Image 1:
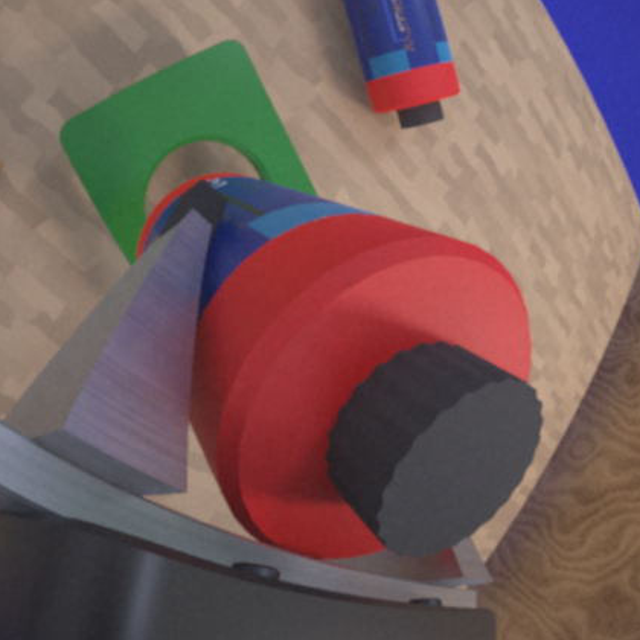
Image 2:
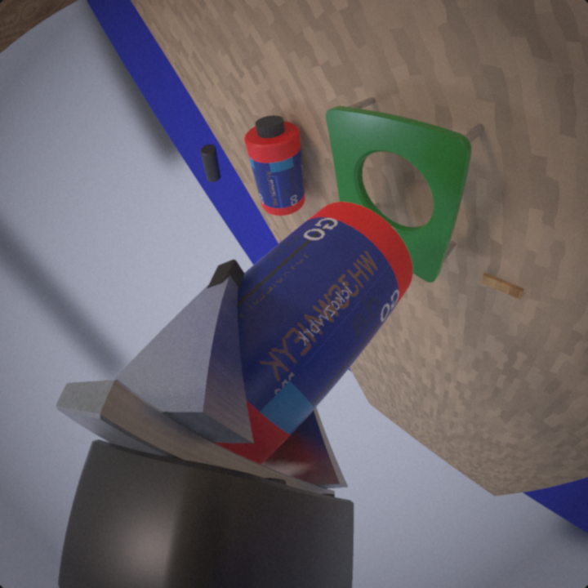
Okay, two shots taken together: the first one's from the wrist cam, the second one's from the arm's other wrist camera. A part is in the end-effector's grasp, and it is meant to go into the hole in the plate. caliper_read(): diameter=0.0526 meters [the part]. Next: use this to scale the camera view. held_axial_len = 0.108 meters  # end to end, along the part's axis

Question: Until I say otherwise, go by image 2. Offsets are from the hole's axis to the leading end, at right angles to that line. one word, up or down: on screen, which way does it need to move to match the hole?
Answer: up
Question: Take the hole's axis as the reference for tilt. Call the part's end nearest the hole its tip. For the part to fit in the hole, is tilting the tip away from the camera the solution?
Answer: No
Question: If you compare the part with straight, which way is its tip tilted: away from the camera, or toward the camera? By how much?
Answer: Away from the camera, 7.0 degrees
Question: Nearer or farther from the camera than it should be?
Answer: nearer
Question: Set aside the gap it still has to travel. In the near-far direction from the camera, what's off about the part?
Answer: It's too near the camera.
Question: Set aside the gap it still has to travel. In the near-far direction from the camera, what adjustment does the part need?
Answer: Move it farther from the camera.
